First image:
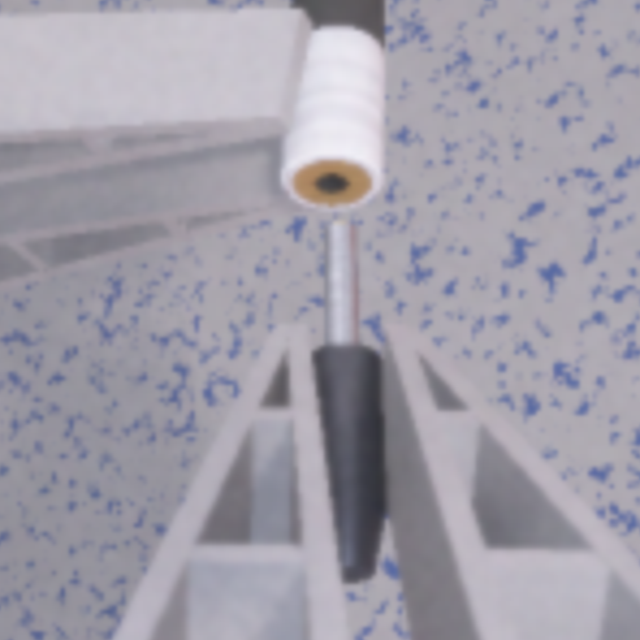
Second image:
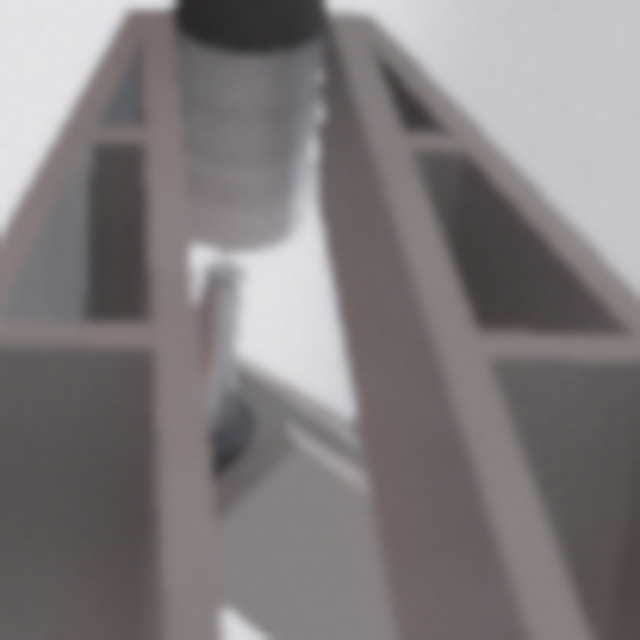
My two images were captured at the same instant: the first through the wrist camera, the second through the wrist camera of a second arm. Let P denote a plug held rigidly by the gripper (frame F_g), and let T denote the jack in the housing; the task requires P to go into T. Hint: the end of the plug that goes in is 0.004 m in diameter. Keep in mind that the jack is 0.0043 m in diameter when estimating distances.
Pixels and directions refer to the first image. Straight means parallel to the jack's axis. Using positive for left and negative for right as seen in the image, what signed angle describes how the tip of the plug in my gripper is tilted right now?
3°
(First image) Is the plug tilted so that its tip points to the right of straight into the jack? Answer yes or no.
no
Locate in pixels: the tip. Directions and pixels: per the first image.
x=339, y=226
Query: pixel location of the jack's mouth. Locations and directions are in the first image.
x=331, y=183
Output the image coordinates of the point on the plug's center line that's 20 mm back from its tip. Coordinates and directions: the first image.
x=343, y=376
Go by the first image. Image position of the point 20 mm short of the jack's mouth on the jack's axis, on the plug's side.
x=327, y=327
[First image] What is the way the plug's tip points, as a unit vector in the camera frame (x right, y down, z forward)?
[0.03, -0.90, 0.43]
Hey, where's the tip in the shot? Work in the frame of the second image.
x=225, y=267
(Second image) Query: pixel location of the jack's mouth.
x=233, y=214
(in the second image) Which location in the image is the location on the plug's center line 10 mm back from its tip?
x=216, y=354
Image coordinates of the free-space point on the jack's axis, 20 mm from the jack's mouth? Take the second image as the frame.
x=219, y=397
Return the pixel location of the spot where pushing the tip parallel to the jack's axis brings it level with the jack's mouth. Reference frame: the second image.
x=229, y=206
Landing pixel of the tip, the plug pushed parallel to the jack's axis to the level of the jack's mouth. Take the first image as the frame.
x=341, y=182
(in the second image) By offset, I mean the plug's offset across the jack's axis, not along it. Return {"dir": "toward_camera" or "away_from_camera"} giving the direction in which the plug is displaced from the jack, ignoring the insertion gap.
{"dir": "away_from_camera"}
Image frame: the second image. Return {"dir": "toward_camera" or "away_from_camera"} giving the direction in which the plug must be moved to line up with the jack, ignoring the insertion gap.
{"dir": "toward_camera"}
